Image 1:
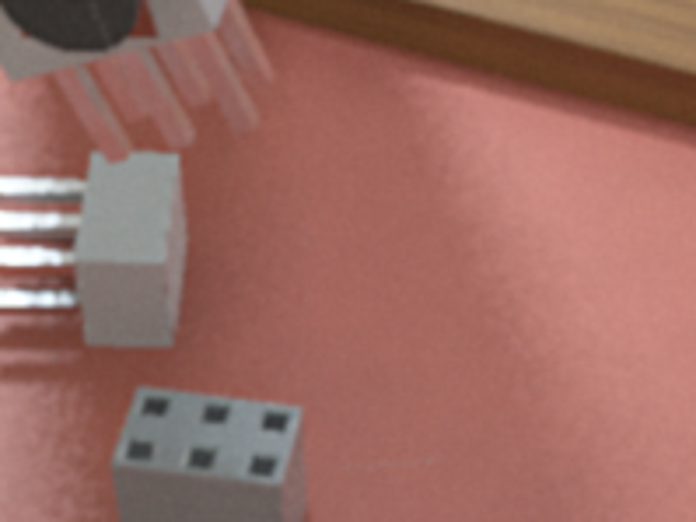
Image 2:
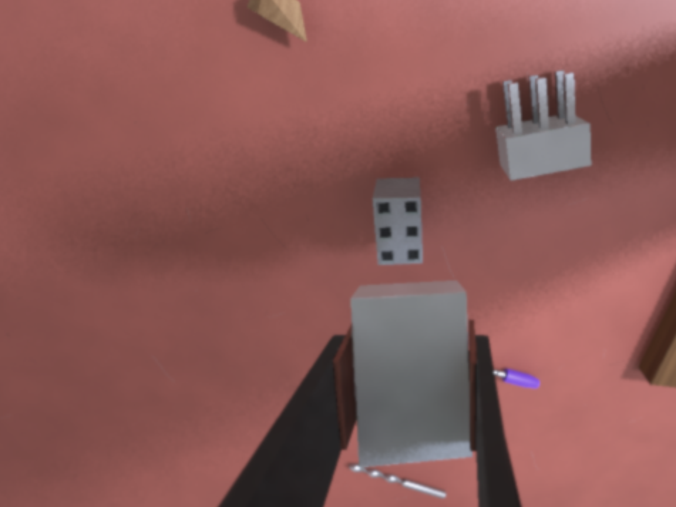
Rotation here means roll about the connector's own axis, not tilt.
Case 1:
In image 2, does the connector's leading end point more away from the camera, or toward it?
away
